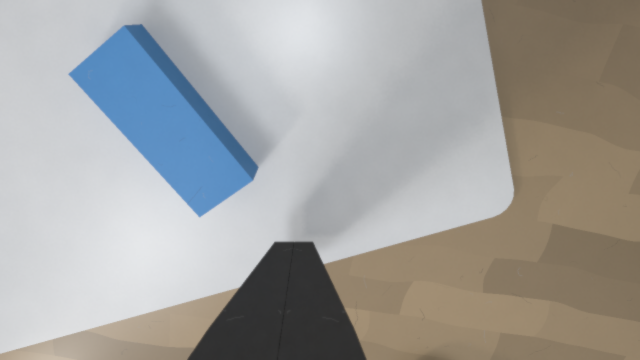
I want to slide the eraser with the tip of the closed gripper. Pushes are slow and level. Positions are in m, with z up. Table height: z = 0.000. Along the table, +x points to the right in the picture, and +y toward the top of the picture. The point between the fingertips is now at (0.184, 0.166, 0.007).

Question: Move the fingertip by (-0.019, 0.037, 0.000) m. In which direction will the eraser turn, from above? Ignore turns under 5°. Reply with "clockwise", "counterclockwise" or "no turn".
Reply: counterclockwise

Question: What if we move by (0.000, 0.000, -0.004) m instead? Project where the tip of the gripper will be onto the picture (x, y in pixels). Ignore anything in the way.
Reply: (295, 248)

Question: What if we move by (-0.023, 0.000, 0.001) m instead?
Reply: (232, 255)

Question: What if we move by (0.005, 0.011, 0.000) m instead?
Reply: (307, 230)
